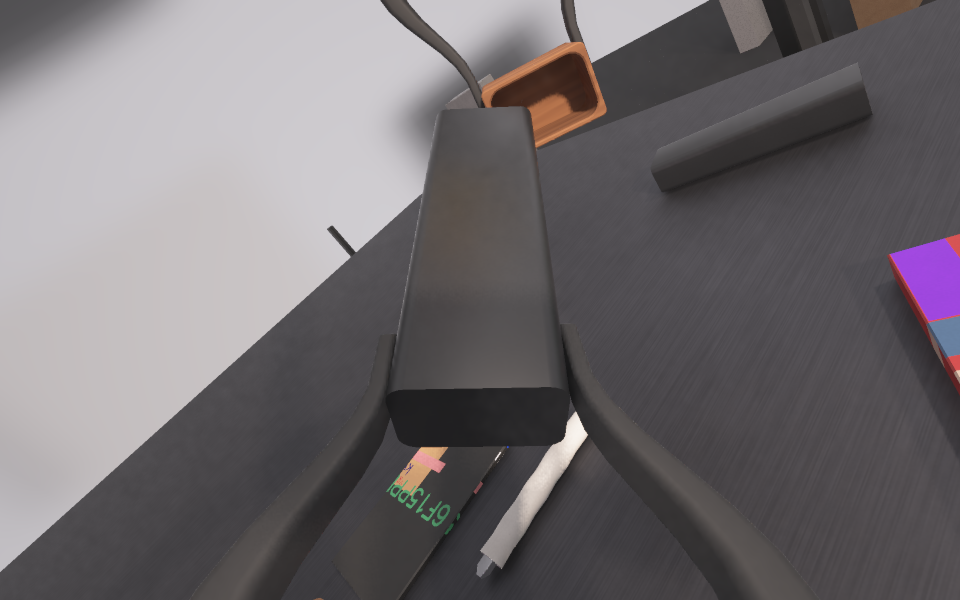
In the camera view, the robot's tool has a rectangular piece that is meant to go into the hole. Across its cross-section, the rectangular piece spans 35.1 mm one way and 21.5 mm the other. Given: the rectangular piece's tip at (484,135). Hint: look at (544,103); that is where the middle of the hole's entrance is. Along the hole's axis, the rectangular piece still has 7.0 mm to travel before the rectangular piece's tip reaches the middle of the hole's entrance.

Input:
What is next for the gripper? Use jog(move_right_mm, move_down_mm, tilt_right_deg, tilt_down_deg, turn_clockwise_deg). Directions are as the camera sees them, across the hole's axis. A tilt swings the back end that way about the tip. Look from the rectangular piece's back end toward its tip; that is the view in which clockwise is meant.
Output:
jog(22.7, -10.6, 0, -17, -23)
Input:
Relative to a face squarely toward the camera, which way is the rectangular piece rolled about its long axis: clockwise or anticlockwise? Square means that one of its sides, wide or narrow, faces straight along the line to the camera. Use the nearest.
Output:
Anticlockwise
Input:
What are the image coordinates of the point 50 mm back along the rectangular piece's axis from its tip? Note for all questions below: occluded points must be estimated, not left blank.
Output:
(482,212)
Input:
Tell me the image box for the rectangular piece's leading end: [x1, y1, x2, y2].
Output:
[434, 105, 531, 163]
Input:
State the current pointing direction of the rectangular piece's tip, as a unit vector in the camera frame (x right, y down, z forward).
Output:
[0.01, -0.70, 0.71]
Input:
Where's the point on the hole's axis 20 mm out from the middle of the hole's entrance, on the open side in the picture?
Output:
(550,109)
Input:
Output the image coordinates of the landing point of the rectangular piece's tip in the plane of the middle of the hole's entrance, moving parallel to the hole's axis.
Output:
(484,132)
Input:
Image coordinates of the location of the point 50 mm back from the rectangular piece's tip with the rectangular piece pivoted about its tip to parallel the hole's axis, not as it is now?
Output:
(484,164)
